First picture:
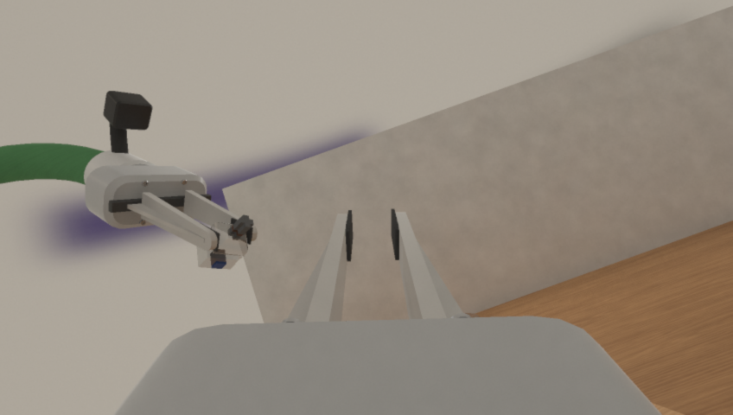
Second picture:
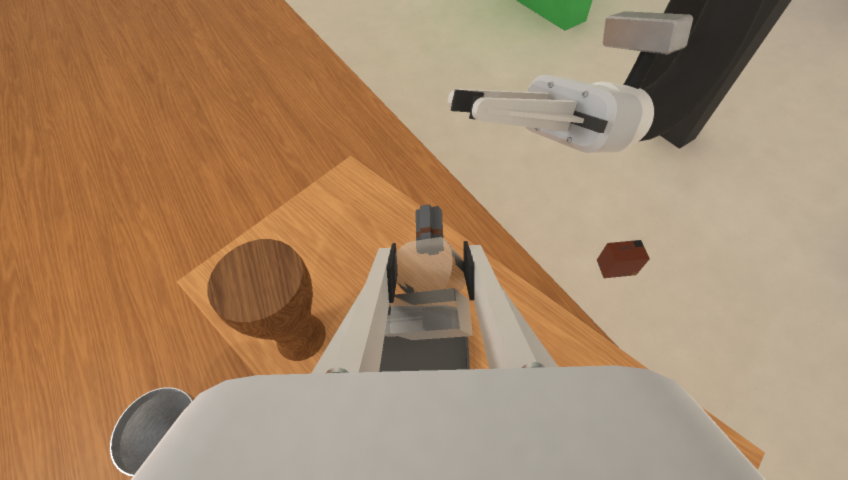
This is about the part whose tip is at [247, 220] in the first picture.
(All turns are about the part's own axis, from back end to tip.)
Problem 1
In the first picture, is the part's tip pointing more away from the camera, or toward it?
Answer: toward

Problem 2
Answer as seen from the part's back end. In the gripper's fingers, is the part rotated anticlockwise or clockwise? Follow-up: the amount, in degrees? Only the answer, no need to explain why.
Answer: 19° anticlockwise
